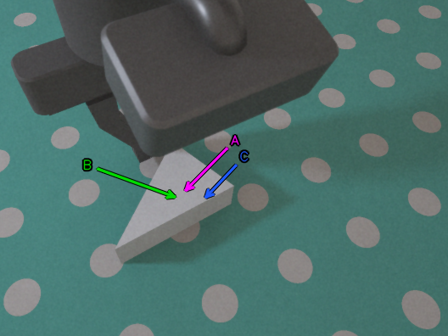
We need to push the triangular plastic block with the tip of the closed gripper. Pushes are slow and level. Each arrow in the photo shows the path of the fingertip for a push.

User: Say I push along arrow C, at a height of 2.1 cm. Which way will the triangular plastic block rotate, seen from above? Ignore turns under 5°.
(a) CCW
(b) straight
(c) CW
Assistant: c
